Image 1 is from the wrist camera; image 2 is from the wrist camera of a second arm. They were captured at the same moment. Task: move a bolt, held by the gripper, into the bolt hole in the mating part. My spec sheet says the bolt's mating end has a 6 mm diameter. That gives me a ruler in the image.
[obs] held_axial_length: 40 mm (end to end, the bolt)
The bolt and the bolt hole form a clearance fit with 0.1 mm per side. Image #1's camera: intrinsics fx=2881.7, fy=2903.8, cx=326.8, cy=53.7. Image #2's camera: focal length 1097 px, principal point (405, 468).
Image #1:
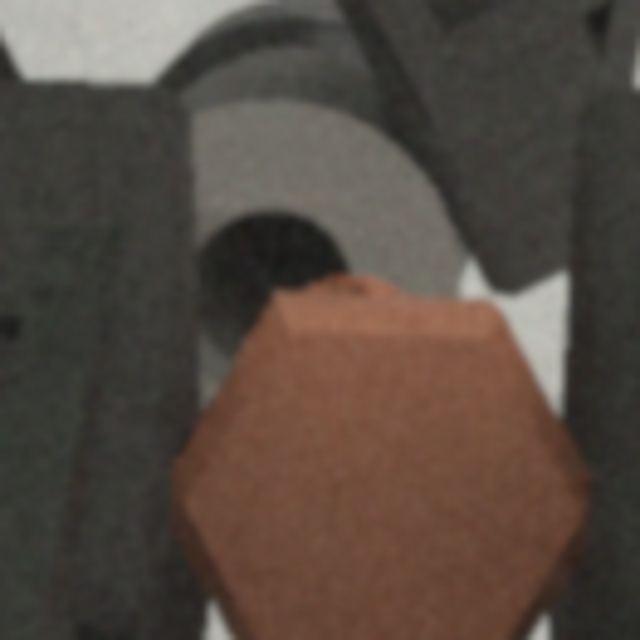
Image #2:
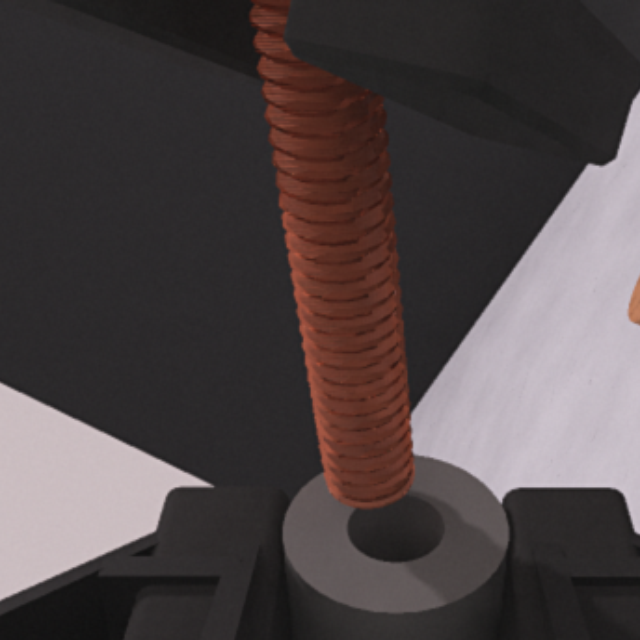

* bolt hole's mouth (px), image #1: (271, 290)
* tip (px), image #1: (350, 352)
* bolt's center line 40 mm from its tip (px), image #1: (383, 508)
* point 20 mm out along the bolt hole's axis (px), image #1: (245, 394)
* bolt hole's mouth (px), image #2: (395, 527)
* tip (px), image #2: (370, 478)
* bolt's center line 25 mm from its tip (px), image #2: (327, 124)
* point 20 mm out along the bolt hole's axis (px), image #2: (396, 251)
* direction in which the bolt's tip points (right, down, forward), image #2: [0.06, 0.70, 0.71]
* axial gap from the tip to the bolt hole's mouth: 1 mm
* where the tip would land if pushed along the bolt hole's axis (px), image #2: (370, 492)
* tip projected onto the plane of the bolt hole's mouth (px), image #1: (350, 346)
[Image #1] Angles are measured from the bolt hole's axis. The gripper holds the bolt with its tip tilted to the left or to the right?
The tip is tilted to the left.
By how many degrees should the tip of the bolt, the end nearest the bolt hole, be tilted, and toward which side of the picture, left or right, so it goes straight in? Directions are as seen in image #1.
1.8° to the right
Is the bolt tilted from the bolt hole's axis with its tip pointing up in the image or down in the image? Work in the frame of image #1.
down
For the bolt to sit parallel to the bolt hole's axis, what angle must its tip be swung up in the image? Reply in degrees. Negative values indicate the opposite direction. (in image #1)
+5.1
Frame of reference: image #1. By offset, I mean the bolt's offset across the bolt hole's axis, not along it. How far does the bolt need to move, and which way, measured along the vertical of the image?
2 mm toward the top
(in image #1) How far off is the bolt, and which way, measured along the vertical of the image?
2 mm toward the bottom
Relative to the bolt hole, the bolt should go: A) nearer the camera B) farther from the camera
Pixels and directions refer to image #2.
A
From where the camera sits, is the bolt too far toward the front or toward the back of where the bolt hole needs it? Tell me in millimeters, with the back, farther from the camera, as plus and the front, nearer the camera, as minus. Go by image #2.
+3 mm
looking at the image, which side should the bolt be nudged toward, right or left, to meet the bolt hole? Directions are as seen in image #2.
right
